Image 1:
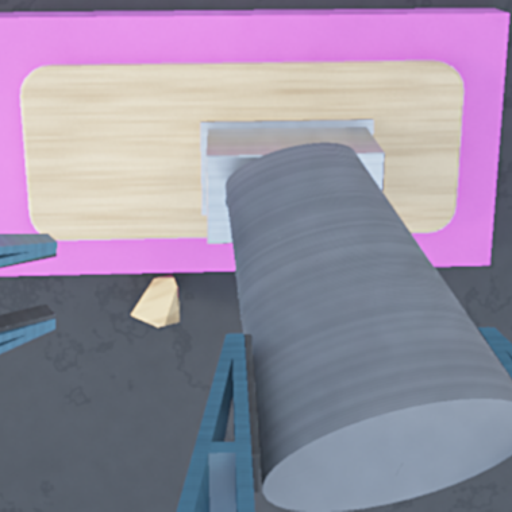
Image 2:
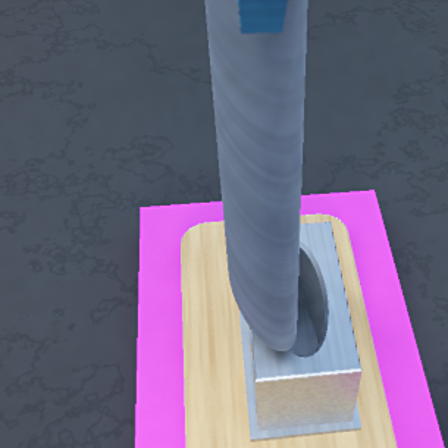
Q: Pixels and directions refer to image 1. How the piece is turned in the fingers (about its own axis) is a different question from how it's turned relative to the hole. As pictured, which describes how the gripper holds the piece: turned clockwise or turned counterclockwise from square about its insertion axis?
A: It's held turned counterclockwise from square.
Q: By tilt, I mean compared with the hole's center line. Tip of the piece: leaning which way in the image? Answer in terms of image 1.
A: Left
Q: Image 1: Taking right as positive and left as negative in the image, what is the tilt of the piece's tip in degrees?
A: -2°
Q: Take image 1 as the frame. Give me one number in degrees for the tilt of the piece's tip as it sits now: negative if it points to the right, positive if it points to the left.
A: +2°
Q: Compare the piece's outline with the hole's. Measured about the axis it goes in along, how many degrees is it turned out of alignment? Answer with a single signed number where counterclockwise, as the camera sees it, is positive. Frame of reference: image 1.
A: +14 degrees
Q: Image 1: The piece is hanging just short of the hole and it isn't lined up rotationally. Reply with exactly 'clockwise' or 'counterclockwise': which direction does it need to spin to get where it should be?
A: clockwise
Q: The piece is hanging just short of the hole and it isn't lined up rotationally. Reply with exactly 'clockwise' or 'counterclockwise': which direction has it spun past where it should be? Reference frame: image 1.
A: counterclockwise
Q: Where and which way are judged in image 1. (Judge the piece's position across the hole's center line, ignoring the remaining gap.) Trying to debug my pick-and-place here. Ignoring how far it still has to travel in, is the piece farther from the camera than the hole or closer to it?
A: Closer
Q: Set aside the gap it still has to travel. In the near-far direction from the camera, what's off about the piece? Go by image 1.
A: It's too near the camera.
